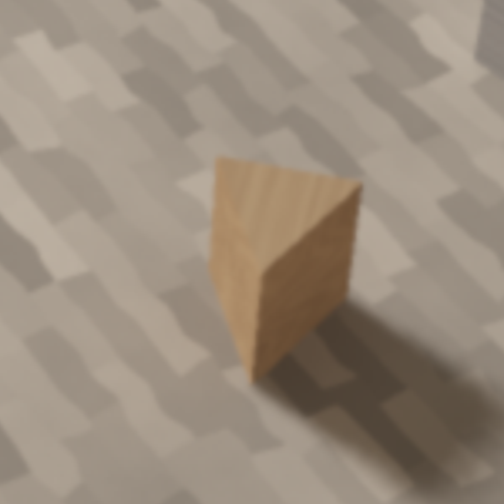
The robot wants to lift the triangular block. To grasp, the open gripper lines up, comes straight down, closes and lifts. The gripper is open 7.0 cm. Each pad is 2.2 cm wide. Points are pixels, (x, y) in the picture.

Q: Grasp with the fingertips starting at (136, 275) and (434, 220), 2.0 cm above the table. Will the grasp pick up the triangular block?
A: Yes.
